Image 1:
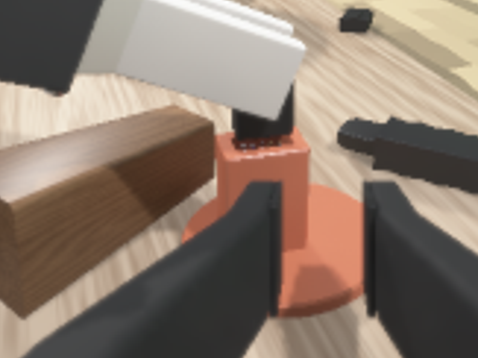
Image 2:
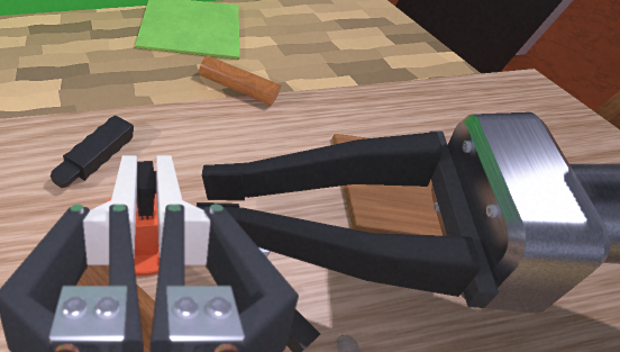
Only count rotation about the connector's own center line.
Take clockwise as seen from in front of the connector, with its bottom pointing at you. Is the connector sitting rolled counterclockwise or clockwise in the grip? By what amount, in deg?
6 deg clockwise
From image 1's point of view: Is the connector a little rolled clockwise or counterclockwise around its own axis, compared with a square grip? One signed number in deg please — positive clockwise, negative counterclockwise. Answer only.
-6
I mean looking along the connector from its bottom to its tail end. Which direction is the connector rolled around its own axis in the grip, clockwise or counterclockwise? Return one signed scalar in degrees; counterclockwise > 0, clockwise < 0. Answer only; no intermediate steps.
-6
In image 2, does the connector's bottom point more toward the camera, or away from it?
away
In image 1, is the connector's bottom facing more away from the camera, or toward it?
away
